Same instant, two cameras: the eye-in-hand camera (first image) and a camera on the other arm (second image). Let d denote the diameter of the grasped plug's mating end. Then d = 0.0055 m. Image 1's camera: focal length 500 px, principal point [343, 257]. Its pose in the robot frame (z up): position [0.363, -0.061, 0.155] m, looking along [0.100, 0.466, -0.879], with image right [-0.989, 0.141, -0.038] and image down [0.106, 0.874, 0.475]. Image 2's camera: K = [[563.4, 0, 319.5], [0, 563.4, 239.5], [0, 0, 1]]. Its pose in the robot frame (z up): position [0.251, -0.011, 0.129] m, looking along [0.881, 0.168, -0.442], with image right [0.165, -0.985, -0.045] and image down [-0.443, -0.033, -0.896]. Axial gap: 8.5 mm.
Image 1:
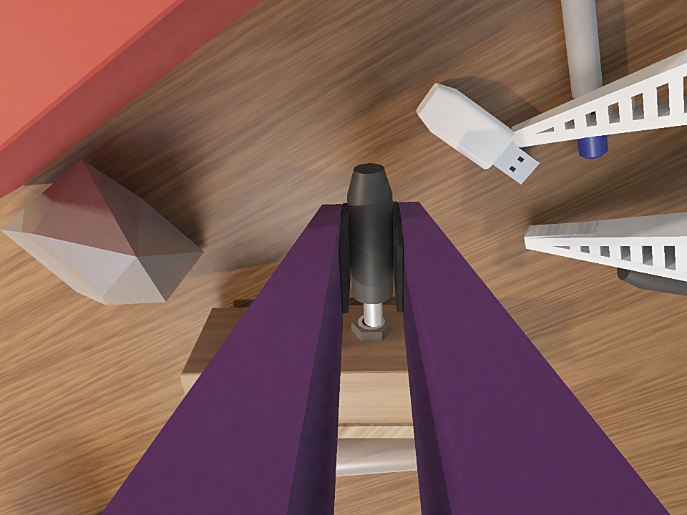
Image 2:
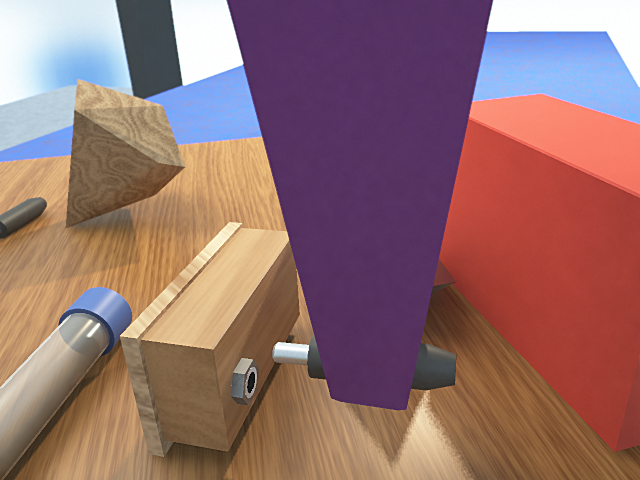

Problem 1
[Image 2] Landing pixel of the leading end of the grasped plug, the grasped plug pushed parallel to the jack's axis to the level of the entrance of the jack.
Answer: [245, 348]

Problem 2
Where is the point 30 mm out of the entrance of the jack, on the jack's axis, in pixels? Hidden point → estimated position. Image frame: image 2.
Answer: [352, 397]

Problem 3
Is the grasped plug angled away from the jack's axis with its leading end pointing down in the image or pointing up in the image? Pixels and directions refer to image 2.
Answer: Down

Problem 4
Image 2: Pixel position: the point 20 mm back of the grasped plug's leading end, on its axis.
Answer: [346, 358]

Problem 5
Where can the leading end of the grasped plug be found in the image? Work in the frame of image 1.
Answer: [373, 323]

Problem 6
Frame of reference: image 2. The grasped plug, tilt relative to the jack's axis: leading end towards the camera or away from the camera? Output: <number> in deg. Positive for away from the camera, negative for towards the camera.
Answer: +1

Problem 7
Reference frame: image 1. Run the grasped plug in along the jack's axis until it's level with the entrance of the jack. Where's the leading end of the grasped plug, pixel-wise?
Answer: [374, 345]

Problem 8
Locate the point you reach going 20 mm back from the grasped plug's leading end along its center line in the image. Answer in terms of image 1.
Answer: [371, 265]

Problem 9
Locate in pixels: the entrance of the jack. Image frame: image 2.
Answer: [251, 382]

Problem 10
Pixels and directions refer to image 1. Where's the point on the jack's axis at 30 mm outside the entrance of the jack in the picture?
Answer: [369, 239]

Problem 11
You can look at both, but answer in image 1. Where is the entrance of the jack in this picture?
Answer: [371, 321]

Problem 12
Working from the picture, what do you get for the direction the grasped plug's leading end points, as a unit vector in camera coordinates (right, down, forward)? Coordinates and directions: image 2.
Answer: [-0.96, -0.04, 0.26]

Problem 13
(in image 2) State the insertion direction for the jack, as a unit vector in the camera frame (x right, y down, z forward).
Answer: [-0.97, -0.07, 0.25]

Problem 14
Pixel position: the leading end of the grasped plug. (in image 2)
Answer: [274, 351]

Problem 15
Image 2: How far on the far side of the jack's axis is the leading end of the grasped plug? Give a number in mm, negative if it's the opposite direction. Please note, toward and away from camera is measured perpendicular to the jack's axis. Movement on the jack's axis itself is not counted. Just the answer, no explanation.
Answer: -9

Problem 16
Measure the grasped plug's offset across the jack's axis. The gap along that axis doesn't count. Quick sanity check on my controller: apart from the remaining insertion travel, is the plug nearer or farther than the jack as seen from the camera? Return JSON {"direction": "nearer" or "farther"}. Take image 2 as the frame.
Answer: {"direction": "nearer"}
